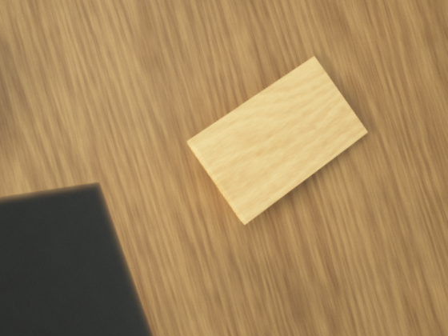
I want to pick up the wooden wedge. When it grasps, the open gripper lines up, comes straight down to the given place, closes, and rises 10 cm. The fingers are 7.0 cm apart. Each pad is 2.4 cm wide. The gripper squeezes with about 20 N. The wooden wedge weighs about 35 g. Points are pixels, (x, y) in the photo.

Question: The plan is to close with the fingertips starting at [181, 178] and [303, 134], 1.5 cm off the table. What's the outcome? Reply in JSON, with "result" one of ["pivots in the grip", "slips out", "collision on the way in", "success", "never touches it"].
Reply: {"result": "slips out"}
